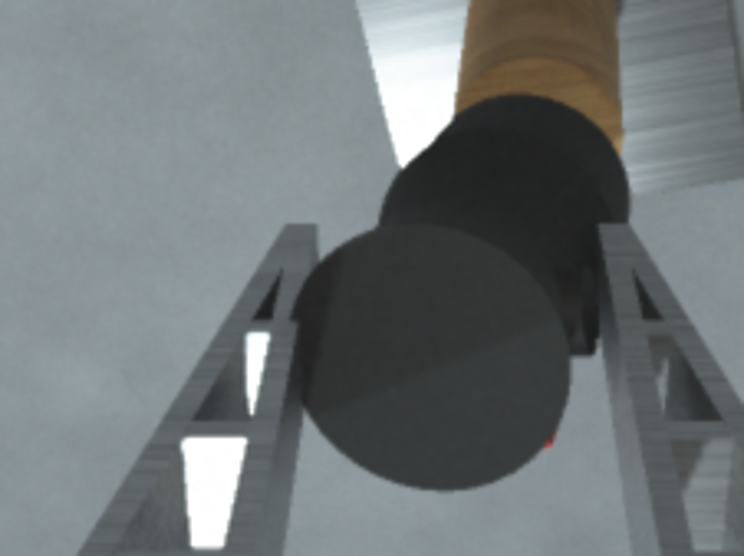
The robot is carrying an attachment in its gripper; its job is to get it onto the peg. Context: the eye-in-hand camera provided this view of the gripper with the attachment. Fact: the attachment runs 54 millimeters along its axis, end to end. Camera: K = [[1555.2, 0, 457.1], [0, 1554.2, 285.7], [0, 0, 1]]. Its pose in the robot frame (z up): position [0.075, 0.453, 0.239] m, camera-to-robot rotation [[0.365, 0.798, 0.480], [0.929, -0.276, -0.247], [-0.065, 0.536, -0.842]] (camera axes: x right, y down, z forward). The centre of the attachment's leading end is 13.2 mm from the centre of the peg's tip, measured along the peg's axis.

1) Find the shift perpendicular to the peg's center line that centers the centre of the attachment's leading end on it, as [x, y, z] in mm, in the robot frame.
[-1.5, 1.9, 0.0]
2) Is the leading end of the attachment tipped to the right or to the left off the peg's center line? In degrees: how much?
9.4° right
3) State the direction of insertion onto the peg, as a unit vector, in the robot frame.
[0.00, 0.00, -1.00]
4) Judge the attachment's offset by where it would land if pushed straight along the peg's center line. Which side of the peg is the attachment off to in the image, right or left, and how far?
Left, 1 mm
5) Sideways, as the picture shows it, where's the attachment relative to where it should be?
Too far left
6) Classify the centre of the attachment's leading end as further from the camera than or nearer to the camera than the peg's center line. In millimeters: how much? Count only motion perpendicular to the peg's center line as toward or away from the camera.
2 mm further
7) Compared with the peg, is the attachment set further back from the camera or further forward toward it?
Further back
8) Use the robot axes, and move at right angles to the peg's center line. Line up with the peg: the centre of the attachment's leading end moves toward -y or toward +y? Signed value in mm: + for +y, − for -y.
2
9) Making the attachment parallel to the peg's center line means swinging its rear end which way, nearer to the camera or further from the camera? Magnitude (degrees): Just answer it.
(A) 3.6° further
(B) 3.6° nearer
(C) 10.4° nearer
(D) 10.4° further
D
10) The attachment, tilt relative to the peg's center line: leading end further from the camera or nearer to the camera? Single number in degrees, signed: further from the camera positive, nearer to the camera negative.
10.4
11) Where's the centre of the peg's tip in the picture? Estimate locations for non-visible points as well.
(536, 138)
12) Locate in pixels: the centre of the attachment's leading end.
(523, 197)
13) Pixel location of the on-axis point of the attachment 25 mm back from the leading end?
(484, 263)
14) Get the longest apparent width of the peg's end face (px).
174
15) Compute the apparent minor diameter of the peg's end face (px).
154
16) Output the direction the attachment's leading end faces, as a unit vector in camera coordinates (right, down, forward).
[0.22, -0.36, 0.91]
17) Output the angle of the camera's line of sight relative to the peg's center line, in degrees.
27.0
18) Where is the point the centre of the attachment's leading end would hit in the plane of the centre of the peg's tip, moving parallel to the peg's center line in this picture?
(526, 151)
